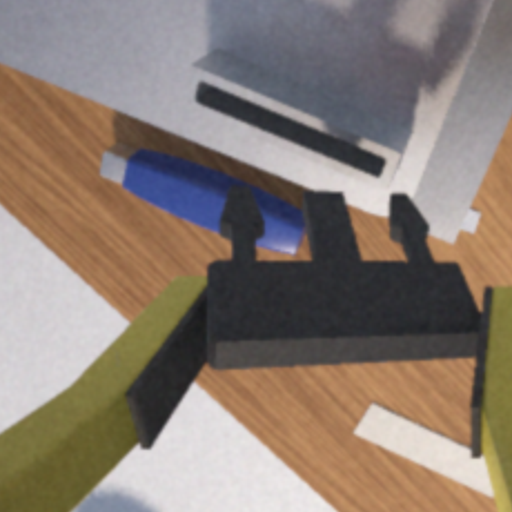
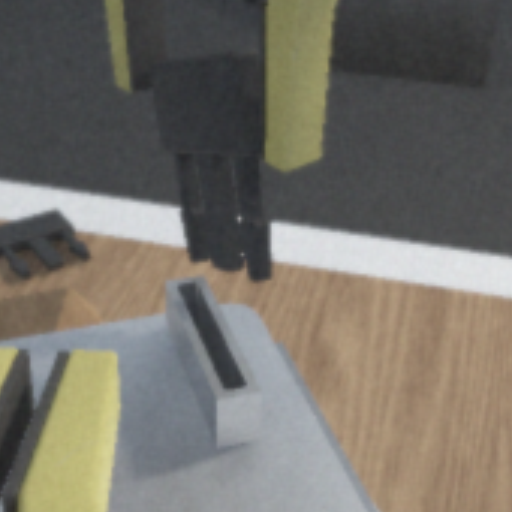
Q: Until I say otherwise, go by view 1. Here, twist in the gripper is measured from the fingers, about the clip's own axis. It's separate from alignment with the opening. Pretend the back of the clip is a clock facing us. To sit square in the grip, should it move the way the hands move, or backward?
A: It should move backward, 13°.
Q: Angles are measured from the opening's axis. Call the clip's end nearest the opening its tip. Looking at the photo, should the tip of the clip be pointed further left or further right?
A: It should be pointed further right.
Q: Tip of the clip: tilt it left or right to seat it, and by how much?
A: Right by 21°
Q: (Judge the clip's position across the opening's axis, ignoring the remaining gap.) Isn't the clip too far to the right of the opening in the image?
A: Yes
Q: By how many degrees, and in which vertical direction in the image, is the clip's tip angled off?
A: 8° up
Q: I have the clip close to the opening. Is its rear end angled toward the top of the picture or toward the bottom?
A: Bottom
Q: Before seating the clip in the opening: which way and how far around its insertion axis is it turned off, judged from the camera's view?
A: counterclockwise 11°
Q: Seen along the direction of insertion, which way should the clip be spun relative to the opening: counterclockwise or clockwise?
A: It should be spun clockwise.
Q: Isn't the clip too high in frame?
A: No
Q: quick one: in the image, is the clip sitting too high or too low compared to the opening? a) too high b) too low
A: b
